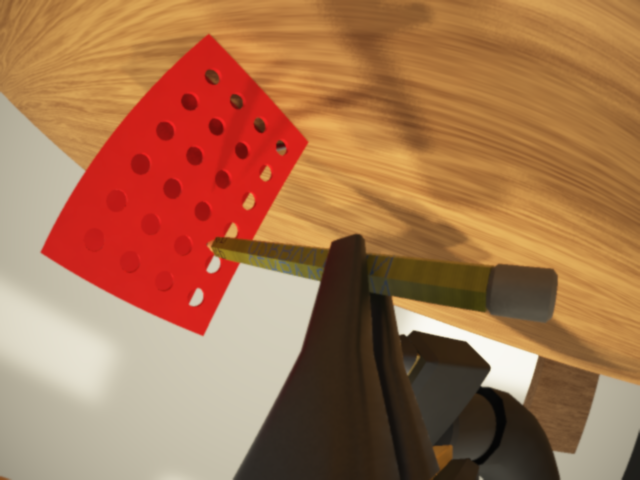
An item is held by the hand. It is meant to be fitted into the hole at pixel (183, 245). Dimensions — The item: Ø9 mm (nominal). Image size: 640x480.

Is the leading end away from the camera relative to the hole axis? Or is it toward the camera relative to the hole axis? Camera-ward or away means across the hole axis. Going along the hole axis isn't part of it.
Away
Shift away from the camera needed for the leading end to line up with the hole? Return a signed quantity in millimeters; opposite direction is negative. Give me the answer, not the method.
-5.6
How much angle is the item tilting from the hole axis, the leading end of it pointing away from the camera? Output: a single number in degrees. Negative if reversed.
+1
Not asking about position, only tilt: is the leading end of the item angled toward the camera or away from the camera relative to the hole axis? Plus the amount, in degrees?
1° away
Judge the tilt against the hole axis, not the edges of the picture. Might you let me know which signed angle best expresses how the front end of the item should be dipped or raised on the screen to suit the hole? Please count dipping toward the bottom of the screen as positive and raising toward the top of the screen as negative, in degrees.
-2°
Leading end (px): (207, 244)
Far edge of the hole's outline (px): (192, 248)
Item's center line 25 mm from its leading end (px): (235, 249)
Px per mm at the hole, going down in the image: 2.2
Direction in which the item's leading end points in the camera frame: [-0.72, -0.06, 0.69]
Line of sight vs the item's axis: 25°
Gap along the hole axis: 12.5 mm
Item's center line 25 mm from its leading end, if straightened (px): (235, 252)
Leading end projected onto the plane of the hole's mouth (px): (196, 241)
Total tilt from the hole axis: 3°
